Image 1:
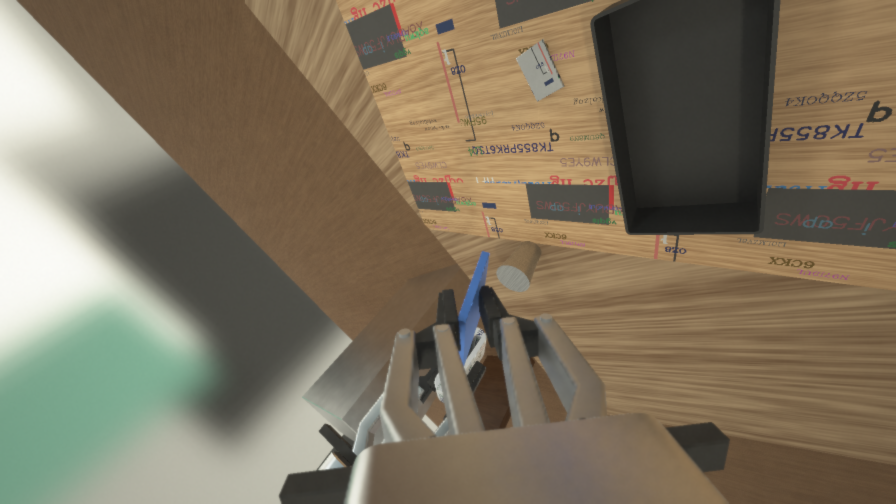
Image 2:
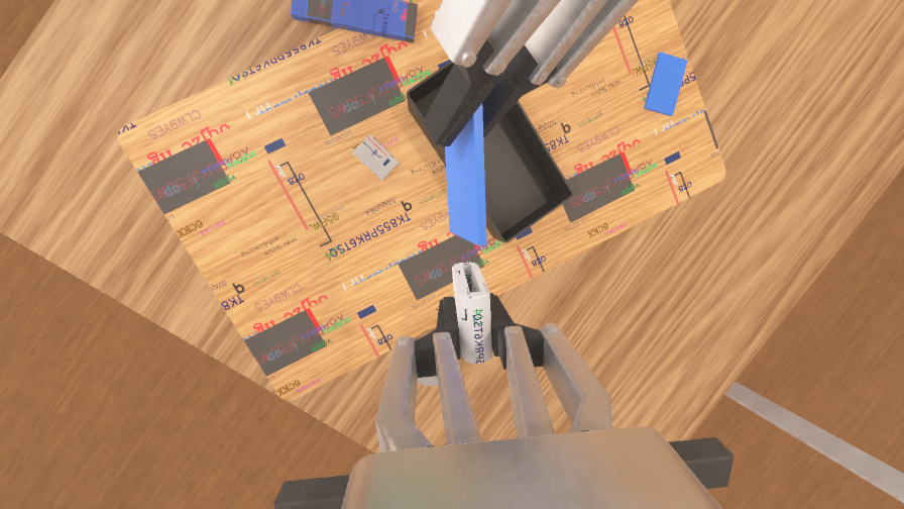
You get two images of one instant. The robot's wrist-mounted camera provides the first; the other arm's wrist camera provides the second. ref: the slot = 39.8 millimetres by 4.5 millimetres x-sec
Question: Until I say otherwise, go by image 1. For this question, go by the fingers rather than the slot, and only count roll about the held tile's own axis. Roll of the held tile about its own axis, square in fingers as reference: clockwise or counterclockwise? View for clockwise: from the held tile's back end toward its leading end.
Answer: clockwise

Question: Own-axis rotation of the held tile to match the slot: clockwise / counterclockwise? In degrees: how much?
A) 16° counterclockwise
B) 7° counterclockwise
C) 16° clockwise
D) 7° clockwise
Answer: C

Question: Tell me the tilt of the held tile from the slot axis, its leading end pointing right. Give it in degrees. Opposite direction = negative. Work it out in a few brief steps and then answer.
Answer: Leading end at (469, 339)
50 mm back along its center line: (472, 303)
If it were straight, that would be at (471, 303)
The difference has a component of 1.5 px right
At about 1.95 px/mm, that's 1.5 / 1.95 = 0.8 mm
Its back end leans asin(0.8 / 50) = 1° that way, so its leading end points left
=> -1

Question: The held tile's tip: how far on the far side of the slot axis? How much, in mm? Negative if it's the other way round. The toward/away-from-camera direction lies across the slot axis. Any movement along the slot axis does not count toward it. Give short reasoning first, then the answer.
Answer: Image 1: leading end at (469, 339), slot at (462, 359)
Image 2: leading end at (466, 237), slot at (470, 276)
Let g be the gap along the axis, d the offset away from image 1's camera, and s the offset to the right in image 1
s ≈ 4.0 mm
In image 1 it looks 11.7 mm out along the axis: 0.3 g + 0.95 d - 0.03 s = 11.7
In image 2 it looks 18.8 mm out along the axis: 0.94 g + 0.26 d + 0.2 s = 18.8
Solving: g = 17.2 mm, d = 7.0 mm
=> 7.0
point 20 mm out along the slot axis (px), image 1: (462, 348)
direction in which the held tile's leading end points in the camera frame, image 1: [0.01, 0.61, 0.79]
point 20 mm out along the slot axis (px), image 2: (468, 235)
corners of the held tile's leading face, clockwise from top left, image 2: (449, 232), (456, 231), (486, 245), (478, 246)
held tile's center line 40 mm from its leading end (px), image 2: (462, 152)
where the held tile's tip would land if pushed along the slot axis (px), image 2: (468, 271)
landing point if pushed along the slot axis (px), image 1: (468, 349)
